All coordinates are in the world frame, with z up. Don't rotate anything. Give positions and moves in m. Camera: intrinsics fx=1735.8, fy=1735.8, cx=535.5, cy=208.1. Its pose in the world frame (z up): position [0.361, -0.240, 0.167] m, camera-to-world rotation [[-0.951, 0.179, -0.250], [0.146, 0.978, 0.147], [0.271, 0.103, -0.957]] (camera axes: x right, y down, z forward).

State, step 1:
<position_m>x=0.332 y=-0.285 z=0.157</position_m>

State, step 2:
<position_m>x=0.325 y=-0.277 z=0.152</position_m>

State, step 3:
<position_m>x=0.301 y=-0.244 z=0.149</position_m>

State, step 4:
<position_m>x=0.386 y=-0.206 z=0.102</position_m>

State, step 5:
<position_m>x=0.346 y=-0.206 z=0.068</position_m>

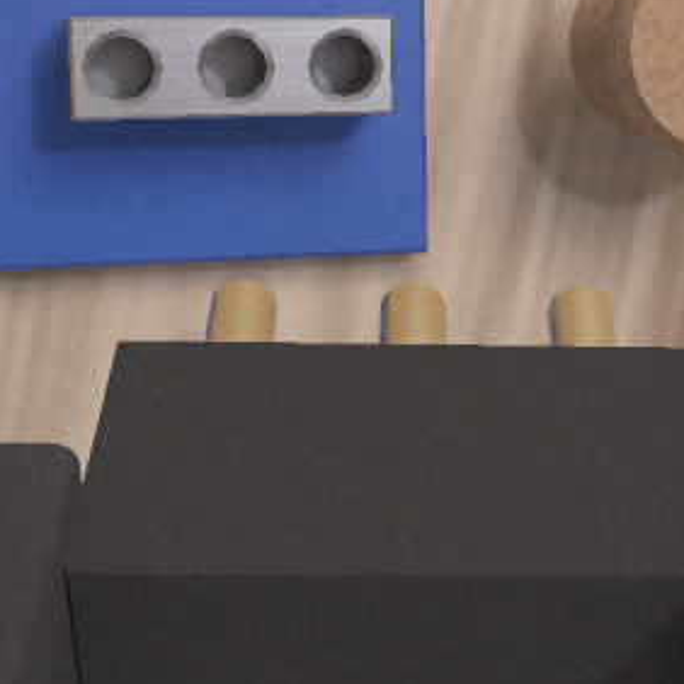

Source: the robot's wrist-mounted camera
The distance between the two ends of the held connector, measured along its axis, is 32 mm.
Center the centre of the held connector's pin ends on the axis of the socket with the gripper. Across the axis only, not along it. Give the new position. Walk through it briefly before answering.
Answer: Now at x=0.346 y=-0.206 z=0.068
Move by x=0.003 y=-0.016 z=0.000
x: 0.346 + 0.003 = 0.349
y: -0.206 - 0.016 = -0.222
z: 0.068 + 0.000 = 0.068
Answer: x=0.349 y=-0.222 z=0.068

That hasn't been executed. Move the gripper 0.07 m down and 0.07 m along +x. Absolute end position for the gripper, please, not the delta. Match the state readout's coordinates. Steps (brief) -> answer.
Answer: Now at x=0.346 y=-0.206 z=0.068
Move by x=0.070 y=0.000 z=-0.070
x: 0.346 + 0.070 = 0.416
y: -0.206 + 0.000 = -0.206
z: 0.068 - 0.070 = -0.002
Answer: x=0.416 y=-0.206 z=-0.002

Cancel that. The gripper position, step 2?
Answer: x=0.325 y=-0.277 z=0.152
